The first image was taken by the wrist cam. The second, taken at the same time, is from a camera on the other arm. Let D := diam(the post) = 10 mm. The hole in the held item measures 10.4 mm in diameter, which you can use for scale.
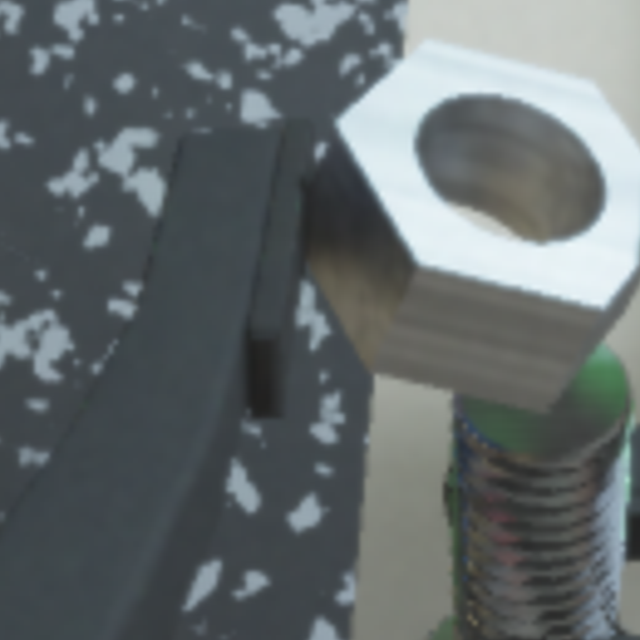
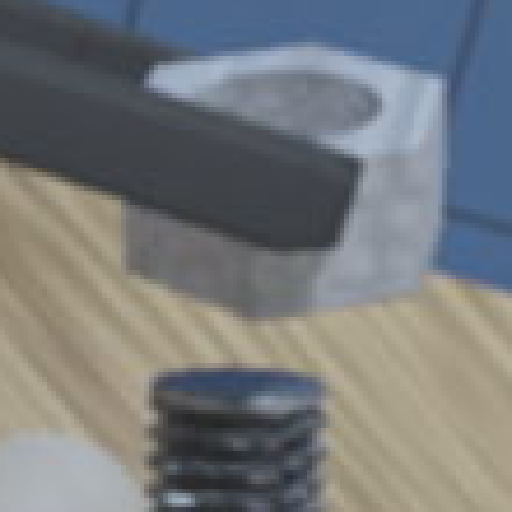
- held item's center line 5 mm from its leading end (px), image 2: (285, 165)
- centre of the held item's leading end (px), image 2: (286, 249)
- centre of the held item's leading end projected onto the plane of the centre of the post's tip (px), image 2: (283, 368)

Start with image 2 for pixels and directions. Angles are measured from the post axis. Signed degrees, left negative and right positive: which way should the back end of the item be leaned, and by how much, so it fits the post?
+2°

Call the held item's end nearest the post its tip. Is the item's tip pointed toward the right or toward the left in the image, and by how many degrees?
Toward the right, 2°
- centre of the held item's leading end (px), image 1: (458, 277)
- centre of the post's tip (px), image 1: (542, 386)
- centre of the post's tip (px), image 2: (238, 381)

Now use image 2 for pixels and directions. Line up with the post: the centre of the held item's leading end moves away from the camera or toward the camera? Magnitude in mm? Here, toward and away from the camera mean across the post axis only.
toward, 4.2 mm

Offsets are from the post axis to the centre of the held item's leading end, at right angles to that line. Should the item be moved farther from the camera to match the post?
No

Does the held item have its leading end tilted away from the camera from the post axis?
yes
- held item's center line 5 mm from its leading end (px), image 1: (488, 213)
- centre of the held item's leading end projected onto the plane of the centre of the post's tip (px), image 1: (457, 361)
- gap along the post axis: 6.6 mm
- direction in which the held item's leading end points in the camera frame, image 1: [-0.33, 0.77, 0.55]
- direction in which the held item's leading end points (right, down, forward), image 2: [0.02, 0.90, 0.44]

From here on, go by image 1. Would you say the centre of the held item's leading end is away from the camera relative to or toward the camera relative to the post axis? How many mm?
away, 1.6 mm

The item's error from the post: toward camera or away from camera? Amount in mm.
Away from camera, 1.6 mm.
